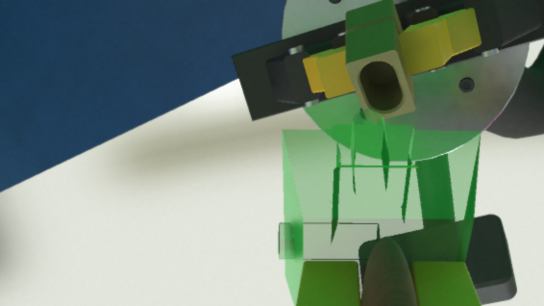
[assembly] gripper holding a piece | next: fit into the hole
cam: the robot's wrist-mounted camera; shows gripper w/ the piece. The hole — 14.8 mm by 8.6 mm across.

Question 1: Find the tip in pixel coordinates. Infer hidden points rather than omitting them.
(367, 134)
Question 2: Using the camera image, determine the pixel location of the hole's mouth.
(381, 88)
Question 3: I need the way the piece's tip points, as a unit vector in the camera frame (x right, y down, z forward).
[-0.01, -0.67, 0.74]
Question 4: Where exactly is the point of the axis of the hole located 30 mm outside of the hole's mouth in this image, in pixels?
(385, 174)
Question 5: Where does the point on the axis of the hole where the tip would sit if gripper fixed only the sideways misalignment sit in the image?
(384, 156)
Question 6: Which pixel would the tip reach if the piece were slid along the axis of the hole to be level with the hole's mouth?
(365, 66)
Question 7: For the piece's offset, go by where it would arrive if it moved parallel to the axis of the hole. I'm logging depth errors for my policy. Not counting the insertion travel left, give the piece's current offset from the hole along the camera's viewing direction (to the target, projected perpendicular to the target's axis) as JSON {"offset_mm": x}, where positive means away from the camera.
{"offset_mm": -6.4}
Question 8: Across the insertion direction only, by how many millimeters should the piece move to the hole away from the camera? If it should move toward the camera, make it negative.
+6.4 mm
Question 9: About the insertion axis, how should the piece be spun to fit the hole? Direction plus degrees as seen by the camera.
CCW 21.0°
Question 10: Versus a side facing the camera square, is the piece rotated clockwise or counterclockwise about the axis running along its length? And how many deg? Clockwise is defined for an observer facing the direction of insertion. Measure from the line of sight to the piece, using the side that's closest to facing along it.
clockwise, 8.5°
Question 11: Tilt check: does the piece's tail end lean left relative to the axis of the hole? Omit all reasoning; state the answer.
no
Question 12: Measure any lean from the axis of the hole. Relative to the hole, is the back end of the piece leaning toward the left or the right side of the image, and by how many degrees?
Toward the right side, 2.5 degrees
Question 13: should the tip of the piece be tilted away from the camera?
no
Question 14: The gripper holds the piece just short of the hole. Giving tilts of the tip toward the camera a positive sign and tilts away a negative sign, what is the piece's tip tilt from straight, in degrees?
-7.6°
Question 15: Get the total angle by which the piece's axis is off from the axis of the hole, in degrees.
8.0°
